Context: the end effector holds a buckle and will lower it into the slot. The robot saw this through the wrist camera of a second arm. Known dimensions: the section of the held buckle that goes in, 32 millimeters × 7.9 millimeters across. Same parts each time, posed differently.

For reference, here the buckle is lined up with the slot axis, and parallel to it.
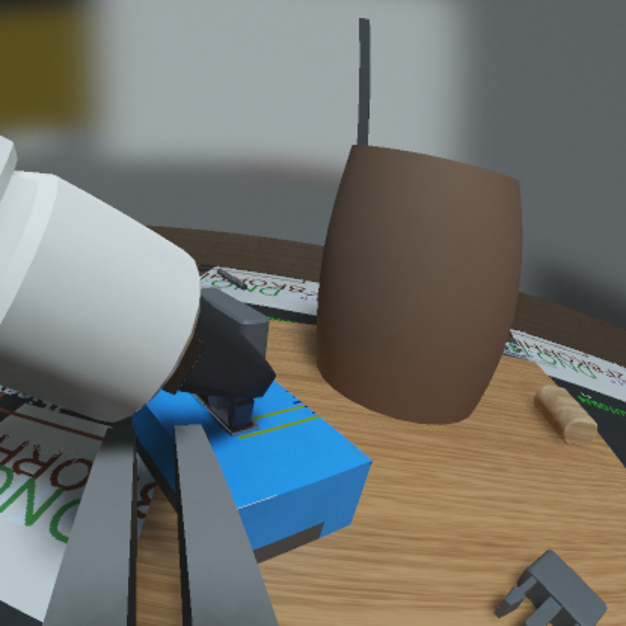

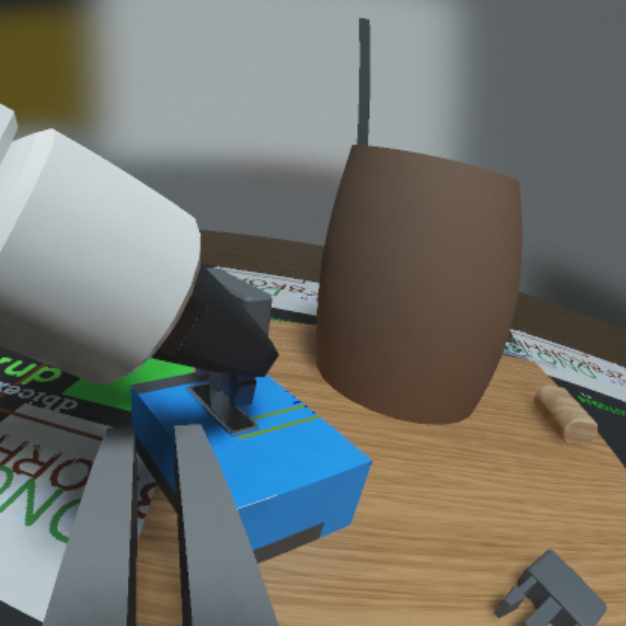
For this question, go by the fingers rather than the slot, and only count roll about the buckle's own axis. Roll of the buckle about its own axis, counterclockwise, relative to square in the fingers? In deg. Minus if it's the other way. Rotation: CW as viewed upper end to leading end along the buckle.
1

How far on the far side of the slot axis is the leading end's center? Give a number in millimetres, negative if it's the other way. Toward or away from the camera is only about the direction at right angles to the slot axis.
0

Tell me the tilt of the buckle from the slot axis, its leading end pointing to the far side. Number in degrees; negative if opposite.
0

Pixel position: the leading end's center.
[222, 387]

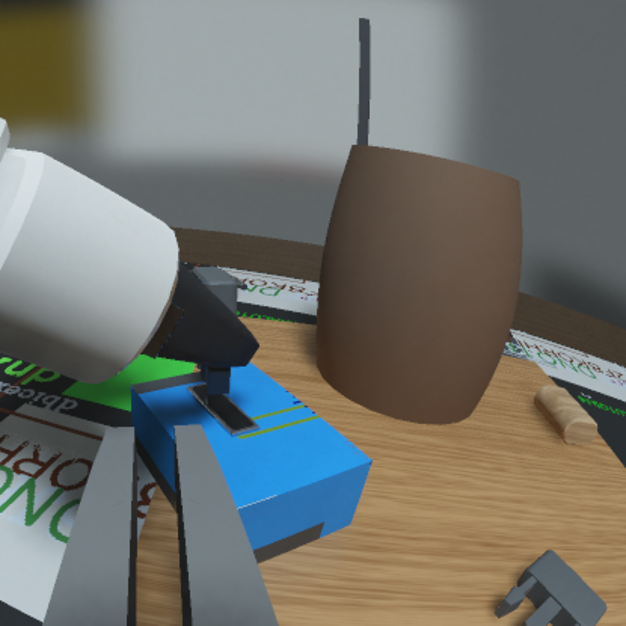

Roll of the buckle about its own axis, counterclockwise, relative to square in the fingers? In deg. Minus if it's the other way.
-20

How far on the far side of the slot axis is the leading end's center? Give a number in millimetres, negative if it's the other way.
6

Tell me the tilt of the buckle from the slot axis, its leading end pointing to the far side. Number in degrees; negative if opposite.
-6

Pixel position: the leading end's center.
[212, 379]

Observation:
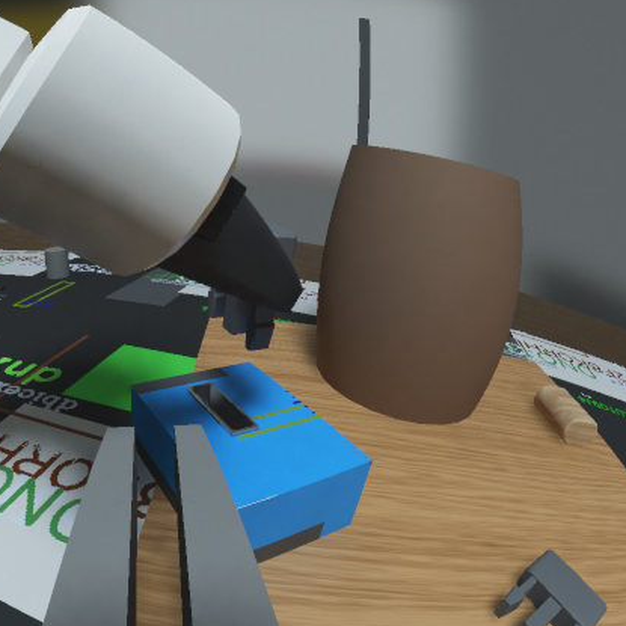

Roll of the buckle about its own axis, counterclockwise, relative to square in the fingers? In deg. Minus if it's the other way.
0

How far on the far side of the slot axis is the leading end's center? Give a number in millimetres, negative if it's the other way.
3

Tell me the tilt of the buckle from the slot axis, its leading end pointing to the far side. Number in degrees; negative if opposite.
3

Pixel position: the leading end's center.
[236, 330]

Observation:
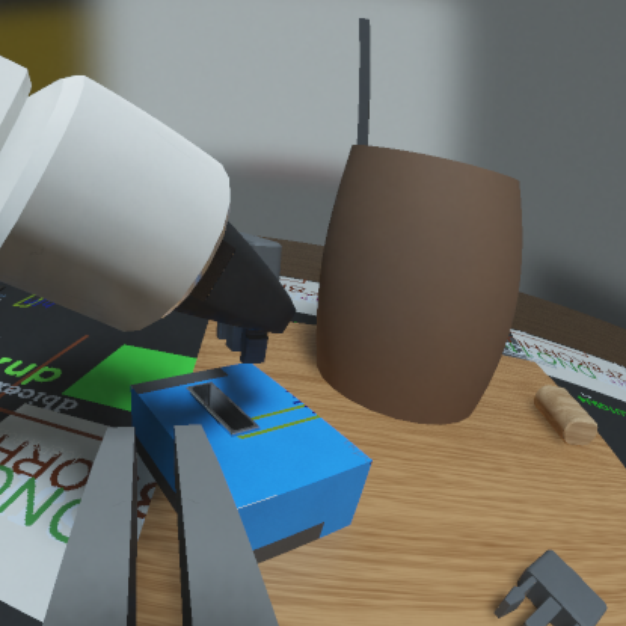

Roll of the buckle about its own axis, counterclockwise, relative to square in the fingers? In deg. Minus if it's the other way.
-12

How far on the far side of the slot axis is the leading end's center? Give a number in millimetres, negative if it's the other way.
3

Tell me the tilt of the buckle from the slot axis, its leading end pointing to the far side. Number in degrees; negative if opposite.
-5

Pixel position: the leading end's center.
[239, 348]

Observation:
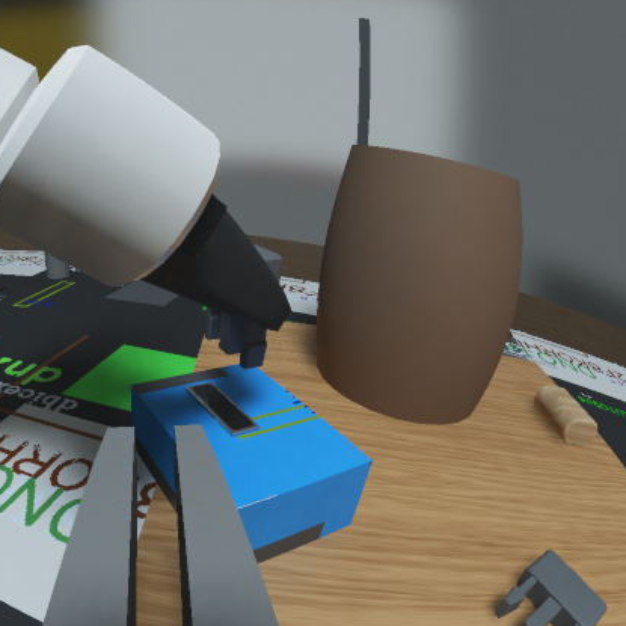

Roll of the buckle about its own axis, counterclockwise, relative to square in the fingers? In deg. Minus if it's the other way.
0

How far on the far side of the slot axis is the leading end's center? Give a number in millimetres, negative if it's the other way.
8

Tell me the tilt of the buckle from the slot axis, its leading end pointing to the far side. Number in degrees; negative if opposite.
1

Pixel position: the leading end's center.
[232, 350]

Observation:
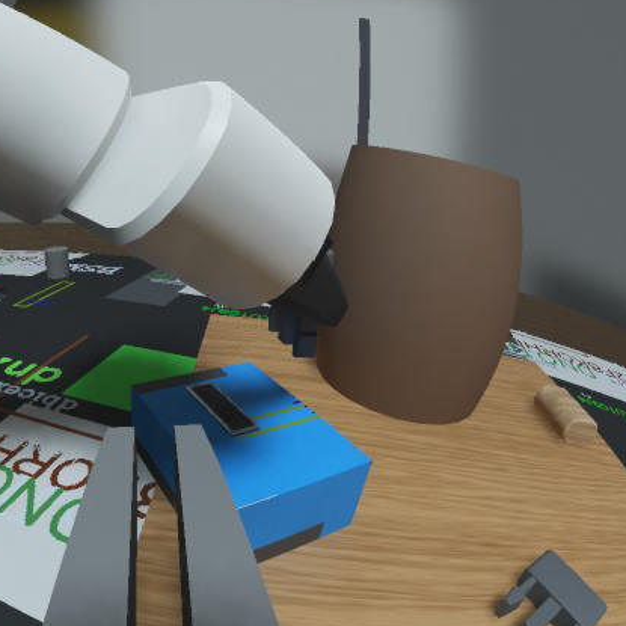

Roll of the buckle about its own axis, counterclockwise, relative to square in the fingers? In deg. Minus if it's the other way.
-15

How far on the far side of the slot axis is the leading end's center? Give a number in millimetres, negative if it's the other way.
21

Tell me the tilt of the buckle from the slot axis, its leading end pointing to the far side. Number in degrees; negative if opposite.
-1

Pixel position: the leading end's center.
[289, 342]

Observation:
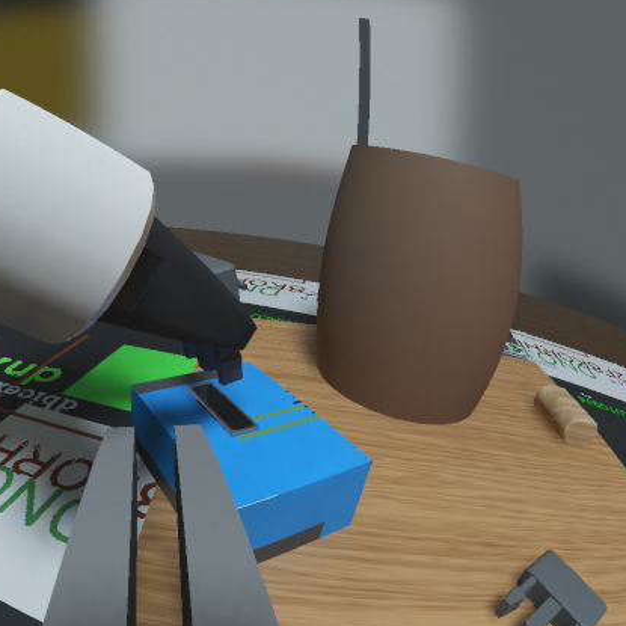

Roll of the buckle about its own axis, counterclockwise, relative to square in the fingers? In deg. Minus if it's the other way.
0

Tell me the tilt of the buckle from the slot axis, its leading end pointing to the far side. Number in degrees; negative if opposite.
2

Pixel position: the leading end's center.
[212, 366]
